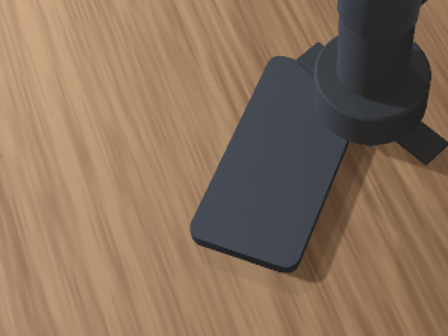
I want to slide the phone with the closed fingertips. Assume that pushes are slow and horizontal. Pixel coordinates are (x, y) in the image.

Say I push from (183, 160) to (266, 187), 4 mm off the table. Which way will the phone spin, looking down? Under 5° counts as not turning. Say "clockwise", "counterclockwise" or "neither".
counterclockwise
